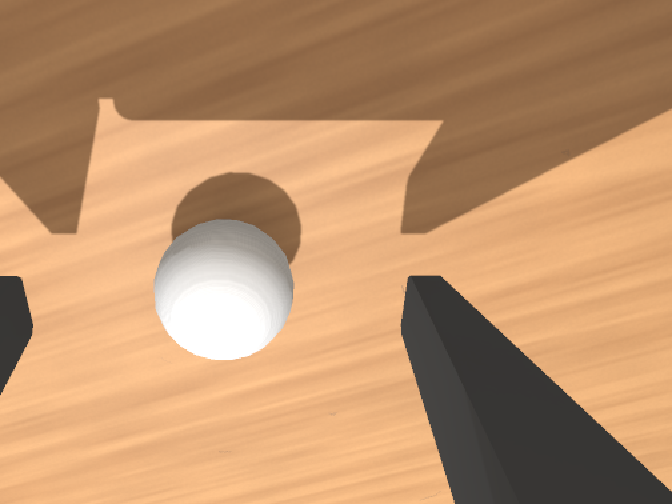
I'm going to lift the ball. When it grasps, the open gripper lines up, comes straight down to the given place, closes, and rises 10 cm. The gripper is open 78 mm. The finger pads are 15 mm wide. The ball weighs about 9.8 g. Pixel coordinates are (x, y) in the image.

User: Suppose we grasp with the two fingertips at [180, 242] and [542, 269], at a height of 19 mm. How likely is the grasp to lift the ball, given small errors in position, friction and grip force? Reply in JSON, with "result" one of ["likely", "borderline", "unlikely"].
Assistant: {"result": "unlikely"}
